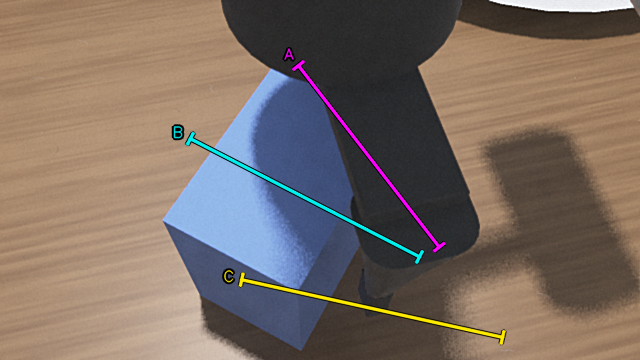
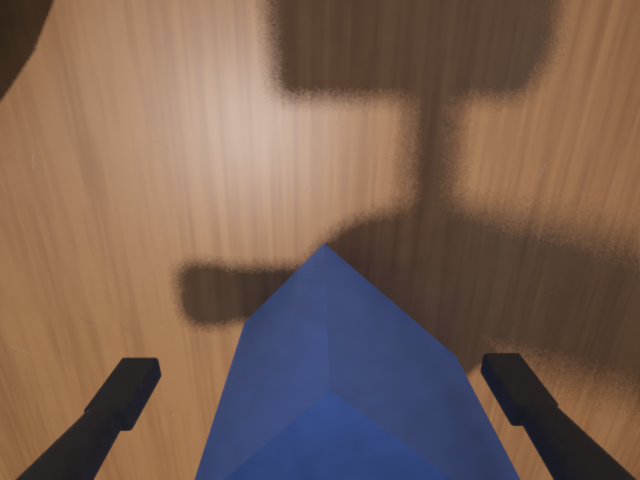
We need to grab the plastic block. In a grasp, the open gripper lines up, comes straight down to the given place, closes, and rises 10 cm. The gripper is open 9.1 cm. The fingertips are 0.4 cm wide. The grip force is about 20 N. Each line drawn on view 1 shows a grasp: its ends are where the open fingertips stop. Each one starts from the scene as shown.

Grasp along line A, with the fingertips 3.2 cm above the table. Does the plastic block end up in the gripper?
No

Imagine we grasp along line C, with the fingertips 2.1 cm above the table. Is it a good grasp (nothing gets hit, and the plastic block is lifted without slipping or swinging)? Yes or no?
No
